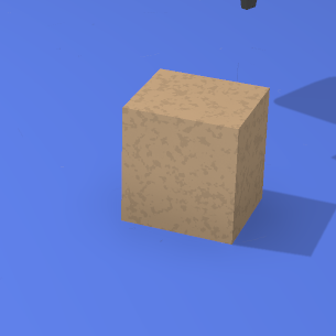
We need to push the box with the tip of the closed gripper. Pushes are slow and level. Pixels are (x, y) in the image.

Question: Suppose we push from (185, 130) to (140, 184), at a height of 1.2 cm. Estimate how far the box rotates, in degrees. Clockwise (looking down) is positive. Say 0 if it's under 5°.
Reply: -45
